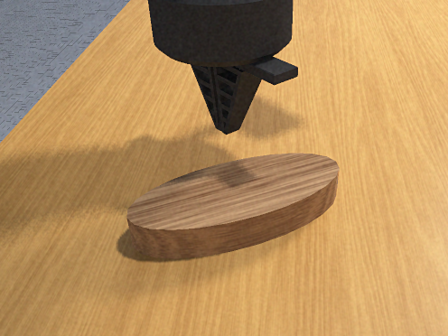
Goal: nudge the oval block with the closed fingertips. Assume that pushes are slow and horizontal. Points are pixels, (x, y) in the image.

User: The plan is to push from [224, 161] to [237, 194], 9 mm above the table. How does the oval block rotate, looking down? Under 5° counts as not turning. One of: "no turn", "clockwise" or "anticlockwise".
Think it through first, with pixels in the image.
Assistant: In the image, it goes mostly down.
The center of mass is at [239, 201].
The push's line passes through the center of mass.
Pushing down, through the center of mass, slides it with almost no turn.
Answer: no turn
